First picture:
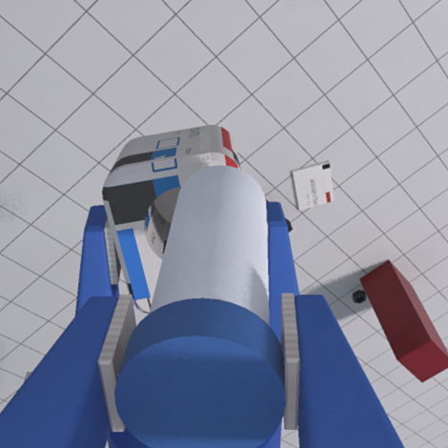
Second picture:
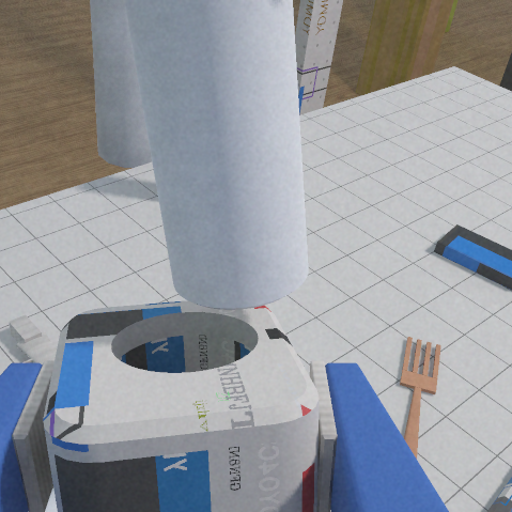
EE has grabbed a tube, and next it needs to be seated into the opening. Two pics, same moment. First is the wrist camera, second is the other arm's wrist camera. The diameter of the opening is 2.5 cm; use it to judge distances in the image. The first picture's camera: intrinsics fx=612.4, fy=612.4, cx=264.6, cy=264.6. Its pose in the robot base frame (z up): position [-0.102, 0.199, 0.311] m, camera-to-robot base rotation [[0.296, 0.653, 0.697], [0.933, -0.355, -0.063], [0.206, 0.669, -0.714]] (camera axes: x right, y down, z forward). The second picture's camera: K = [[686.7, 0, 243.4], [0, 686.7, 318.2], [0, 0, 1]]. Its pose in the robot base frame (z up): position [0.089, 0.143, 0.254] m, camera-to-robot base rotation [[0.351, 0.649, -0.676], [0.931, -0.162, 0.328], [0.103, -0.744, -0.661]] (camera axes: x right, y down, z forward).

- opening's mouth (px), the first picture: (187, 228)
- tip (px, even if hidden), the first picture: (221, 205)
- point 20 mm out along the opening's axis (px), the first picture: (186, 254)
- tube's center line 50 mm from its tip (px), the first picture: (210, 314)
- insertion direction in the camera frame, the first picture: [-0.09, -0.40, 0.91]
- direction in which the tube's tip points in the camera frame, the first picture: [-0.01, -0.53, 0.85]
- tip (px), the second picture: (241, 278)
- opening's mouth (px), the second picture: (185, 339)
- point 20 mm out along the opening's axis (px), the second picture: (177, 225)
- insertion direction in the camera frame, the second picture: [0.03, 0.92, 0.38]
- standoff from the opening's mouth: 7.5 mm
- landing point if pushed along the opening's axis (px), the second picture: (242, 317)
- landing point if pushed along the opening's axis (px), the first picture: (221, 197)
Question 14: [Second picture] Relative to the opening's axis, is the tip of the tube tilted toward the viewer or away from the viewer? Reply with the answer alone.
away
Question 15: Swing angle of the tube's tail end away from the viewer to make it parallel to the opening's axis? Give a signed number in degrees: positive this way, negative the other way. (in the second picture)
8
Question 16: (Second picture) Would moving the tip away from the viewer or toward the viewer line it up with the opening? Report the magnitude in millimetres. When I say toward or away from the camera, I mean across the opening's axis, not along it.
toward, 8.7 mm
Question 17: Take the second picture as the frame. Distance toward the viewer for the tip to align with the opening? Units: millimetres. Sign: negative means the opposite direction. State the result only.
8.7
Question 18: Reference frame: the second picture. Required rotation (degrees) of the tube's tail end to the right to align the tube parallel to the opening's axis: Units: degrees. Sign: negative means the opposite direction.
5
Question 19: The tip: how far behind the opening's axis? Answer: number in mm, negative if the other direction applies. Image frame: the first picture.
-9.5
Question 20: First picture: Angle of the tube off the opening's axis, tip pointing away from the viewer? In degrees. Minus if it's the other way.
-9
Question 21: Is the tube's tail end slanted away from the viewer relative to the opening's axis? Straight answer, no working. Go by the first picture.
yes
